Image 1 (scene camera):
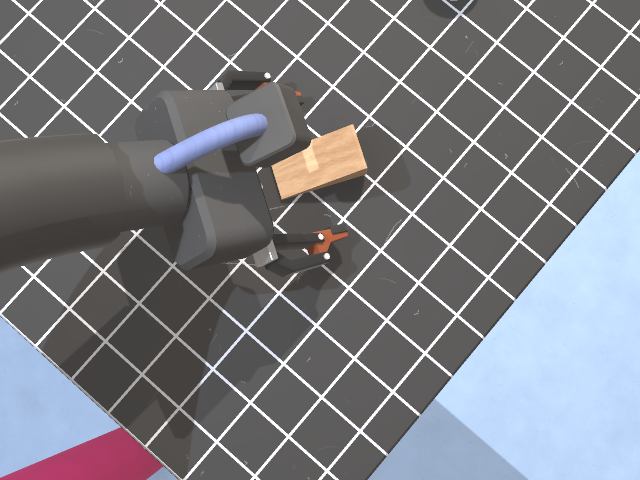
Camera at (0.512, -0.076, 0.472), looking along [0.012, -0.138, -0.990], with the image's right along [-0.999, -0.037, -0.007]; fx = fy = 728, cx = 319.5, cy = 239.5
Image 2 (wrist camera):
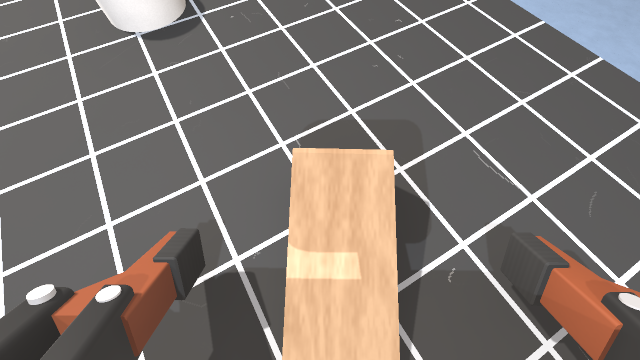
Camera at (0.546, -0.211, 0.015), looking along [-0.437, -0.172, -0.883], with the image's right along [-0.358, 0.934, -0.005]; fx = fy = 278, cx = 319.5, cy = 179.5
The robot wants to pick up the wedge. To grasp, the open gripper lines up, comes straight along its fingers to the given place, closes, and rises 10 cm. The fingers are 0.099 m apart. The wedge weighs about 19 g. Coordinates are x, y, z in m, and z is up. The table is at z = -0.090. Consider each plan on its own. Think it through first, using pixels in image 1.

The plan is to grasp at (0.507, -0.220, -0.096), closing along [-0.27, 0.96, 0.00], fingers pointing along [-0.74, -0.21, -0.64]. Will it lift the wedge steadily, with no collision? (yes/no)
Open fingertips: (322, 101) and (352, 219)
Their height above the table: -0.006 m
Way in: a finger hits the table at (332, 230).
Answer: no

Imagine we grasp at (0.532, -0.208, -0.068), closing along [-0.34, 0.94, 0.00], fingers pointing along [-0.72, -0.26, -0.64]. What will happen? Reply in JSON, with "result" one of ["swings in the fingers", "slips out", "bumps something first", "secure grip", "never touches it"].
Open fingertips: (285, 105) and (325, 226)
Their height above the table: 0.022 m
Way in: clear.
Between the pads: nothing. They close 0.010 m short of it.
Answer: {"result": "never touches it"}

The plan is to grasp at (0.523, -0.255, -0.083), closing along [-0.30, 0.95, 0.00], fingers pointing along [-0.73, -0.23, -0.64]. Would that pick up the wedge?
Open fingertips: (302, 54) and (335, 171)
Their height above the table: 0.007 m
Way in: a finger hits the wedge at (316, 176).
Answer: No

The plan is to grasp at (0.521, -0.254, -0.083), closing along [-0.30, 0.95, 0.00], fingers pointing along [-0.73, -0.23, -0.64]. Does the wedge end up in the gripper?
Open fingertips: (305, 55) and (338, 172)
Their height above the table: 0.007 m
Way in: a finger hits the wedge at (317, 177).
Answer: No.
